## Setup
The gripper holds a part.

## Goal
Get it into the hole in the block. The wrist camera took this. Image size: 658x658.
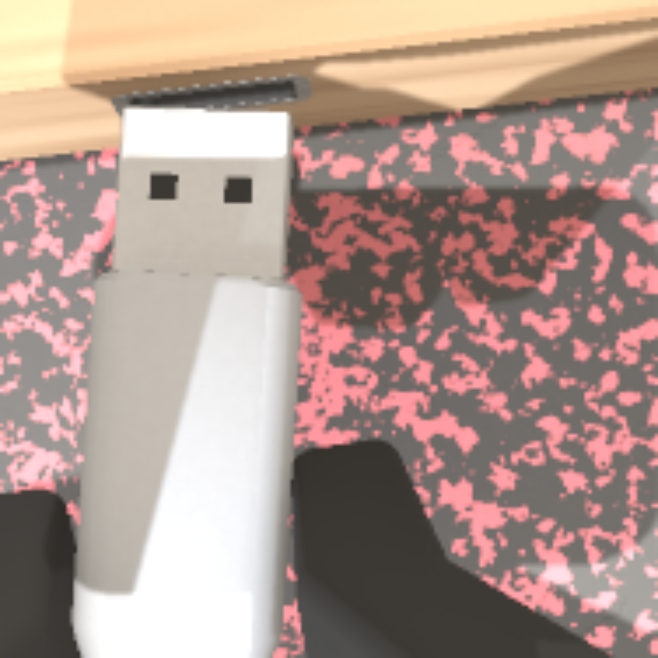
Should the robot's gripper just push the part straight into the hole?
Not yet. Swing the part's tail end 8.7° right, pivoting on its leading end. Move the part 3.7 mm away from the camera. Then guide it straight in.
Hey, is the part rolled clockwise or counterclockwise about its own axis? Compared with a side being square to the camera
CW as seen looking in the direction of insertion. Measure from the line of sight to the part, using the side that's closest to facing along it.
counterclockwise
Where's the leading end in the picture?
[209, 115]
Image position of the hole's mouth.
[212, 98]
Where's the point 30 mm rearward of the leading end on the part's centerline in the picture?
[183, 534]
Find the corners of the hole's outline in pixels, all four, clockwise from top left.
[124, 98], [293, 79], [297, 97], [135, 115]
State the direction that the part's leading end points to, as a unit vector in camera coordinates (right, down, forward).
[0.06, -1.00, 0.02]
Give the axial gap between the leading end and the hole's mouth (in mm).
2.3 mm
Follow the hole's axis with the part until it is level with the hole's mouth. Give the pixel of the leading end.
[206, 84]
